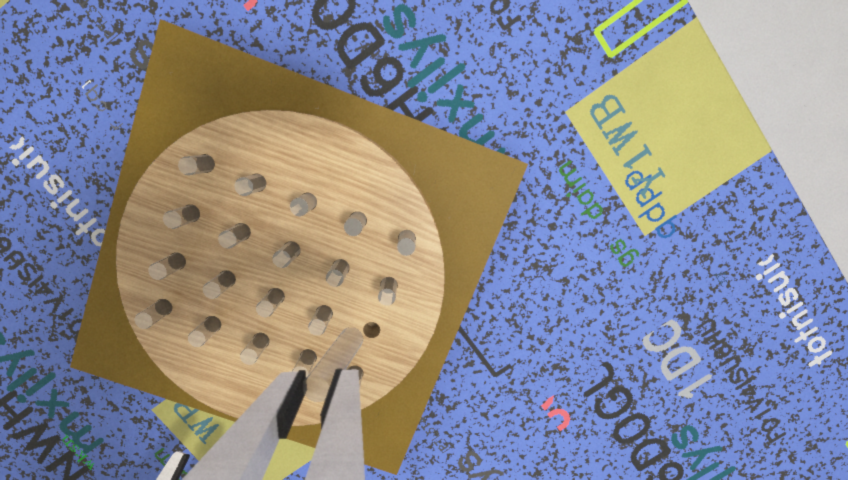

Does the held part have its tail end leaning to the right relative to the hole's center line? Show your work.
Tip at (352, 337)
30 mm back along its center line: (324, 377)
If it were straight, that would be at (340, 375)
The difference has a component of 15.6 px to the left
At about 3.2 px/mm, that's 15.6 / 3.2 = 4.9 mm
Its tail end leans asin(4.9 / 30) = 9° that way, so its tip points to the right
=> no
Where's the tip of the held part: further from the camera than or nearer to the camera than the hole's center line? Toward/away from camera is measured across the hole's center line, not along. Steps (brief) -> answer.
Tip at (352, 337), hole at (371, 330)
Gap along the axis ≈ 83.0 mm
Pushed straight in, it lands at (371, 275)
Its miss has a component of 52.4 px nearer to the camera
Scale that way ≈ 1.76 px/mm
Offset = 52.4 / 1.76 = 29.8 mm
=> nearer
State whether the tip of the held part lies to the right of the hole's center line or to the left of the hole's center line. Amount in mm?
7.4 mm left
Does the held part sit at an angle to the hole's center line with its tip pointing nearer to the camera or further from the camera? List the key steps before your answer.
Tip at (352, 337)
30 mm back along its center line: (324, 377)
If it were straight, that would be at (340, 375)
The difference has a component of 7.0 px further from the camera
At about 2.93 px/mm, that's 7.0 / 2.93 = 2.4 mm
Its tail end leans asin(2.4 / 30) = 5° that way, so its tip points nearer to the camera
=> nearer
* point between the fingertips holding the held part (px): (321, 379)
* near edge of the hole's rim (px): (373, 322)
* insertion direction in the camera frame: [-0.01, -0.21, 0.98]
